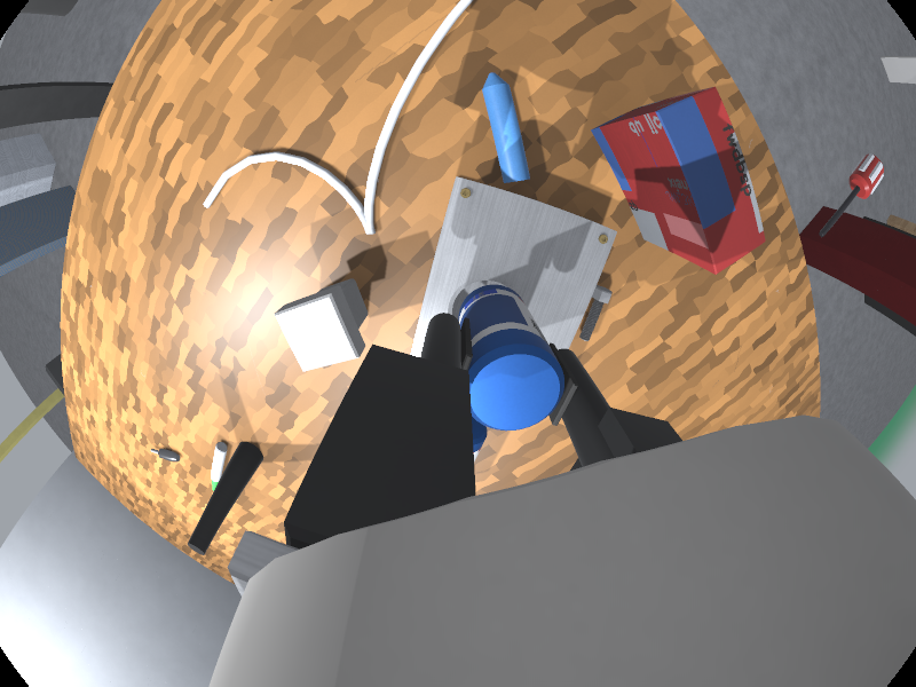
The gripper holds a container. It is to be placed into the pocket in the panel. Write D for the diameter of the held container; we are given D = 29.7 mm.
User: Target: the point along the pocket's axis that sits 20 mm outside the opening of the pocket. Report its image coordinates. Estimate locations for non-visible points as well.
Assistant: [488, 333]
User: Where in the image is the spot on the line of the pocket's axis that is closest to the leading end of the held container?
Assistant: [486, 317]
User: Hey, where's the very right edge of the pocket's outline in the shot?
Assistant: [519, 308]
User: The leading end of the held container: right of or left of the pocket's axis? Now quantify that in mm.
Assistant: 3 mm right
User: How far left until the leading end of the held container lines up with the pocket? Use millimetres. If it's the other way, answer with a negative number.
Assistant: +3
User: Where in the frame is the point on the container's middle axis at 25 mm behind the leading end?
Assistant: [499, 340]
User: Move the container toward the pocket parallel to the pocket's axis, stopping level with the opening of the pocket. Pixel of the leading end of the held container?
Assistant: [491, 312]
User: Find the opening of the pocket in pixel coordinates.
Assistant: [486, 313]
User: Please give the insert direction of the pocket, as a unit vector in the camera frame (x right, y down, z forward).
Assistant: [0.02, -0.47, 0.88]
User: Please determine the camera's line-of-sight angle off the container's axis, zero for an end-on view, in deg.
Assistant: 22
